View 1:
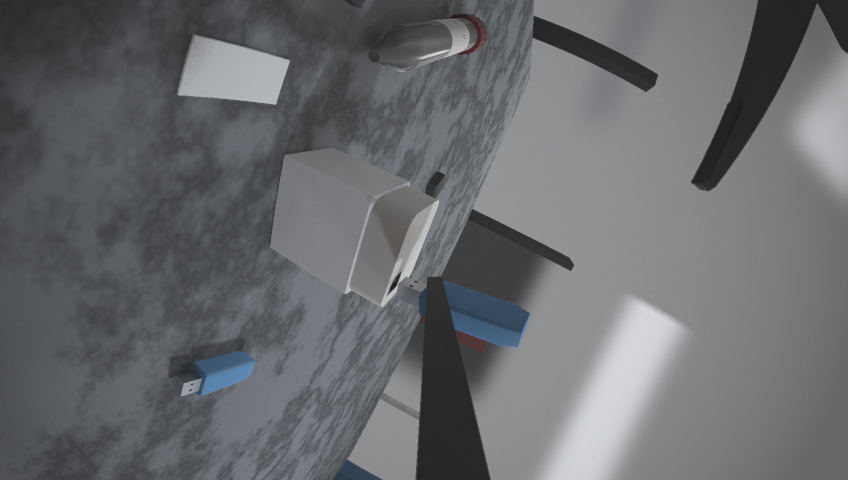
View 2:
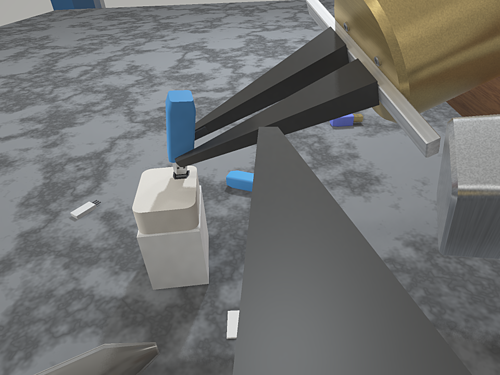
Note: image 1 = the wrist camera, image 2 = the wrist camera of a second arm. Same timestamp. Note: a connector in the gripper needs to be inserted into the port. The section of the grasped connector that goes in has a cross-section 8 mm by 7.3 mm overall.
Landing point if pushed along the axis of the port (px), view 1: (394, 282)
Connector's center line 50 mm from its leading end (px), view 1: (517, 328)
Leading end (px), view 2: (180, 169)

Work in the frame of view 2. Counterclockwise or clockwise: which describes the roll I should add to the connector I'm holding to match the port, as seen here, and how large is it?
Clockwise, 11°.

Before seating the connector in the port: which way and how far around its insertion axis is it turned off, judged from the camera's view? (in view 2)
counterclockwise 11°
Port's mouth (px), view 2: (181, 174)
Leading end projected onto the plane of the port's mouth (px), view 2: (181, 174)
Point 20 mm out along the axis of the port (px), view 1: (437, 305)
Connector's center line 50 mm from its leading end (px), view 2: (180, 100)

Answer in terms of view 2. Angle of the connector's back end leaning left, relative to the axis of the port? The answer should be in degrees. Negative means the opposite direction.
-7

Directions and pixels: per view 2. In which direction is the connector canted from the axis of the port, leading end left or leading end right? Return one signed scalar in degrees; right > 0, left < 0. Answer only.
-7
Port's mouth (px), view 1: (394, 282)
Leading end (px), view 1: (402, 286)
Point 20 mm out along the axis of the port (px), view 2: (175, 145)
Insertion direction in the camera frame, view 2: [0.04, 0.81, 0.58]

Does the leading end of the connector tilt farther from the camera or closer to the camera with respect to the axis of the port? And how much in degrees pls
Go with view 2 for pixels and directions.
Farther, 17°

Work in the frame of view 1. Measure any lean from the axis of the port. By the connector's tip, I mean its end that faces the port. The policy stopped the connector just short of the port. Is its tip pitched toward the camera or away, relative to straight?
Its tip is pitched away from the camera.
